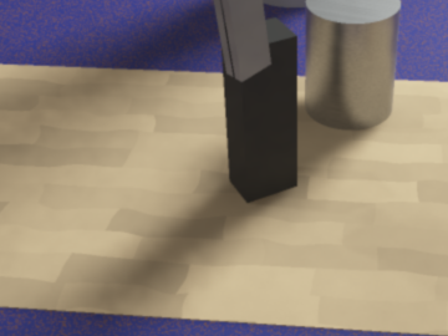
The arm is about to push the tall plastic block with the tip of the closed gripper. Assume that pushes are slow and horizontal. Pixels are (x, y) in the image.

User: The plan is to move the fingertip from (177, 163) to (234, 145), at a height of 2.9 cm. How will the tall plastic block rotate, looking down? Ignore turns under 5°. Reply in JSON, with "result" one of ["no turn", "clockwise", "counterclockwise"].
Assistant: {"result": "clockwise"}
